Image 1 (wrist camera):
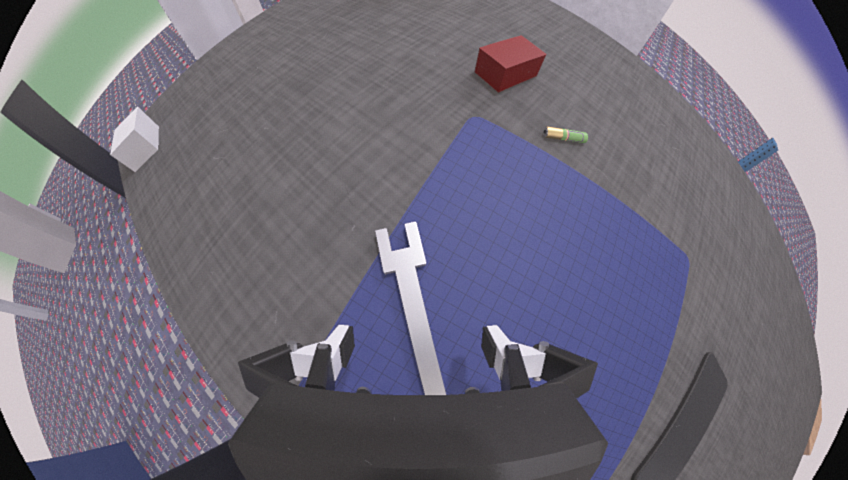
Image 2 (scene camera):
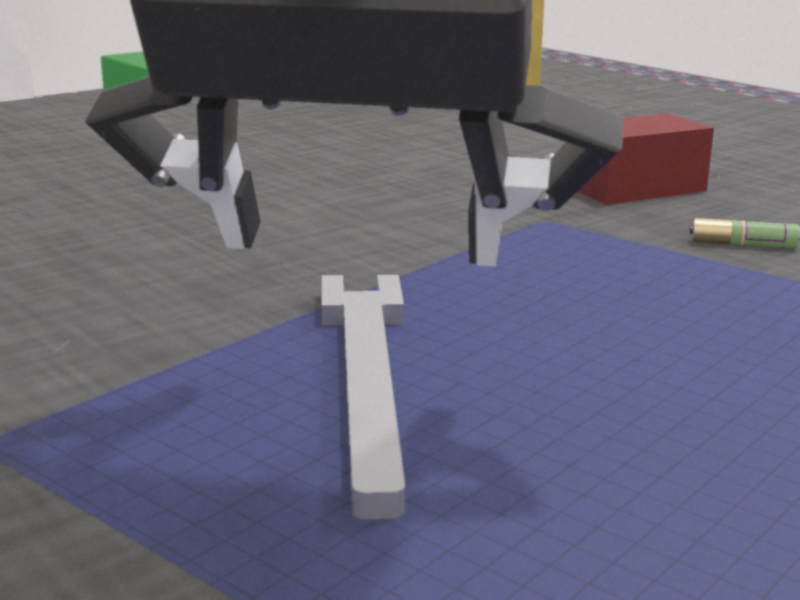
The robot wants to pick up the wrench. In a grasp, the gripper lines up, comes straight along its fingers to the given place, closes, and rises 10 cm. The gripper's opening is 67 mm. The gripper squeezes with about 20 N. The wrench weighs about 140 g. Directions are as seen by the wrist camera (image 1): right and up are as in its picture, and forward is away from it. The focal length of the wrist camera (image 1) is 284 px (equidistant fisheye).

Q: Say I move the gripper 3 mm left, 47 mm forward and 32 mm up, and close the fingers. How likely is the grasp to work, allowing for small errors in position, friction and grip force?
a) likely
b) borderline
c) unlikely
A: b

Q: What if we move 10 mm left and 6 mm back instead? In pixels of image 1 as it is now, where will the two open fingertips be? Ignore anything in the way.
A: (333, 338) and (464, 341)

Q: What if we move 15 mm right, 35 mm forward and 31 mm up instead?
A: (388, 271) and (494, 271)

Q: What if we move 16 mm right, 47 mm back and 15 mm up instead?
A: (364, 340) and (548, 335)

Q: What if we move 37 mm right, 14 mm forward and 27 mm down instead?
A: (424, 372) and (531, 366)

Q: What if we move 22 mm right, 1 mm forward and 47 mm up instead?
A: (395, 247) and (524, 248)

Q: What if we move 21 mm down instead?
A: (356, 371) and (479, 371)

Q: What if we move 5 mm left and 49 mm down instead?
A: (352, 412) and (468, 413)
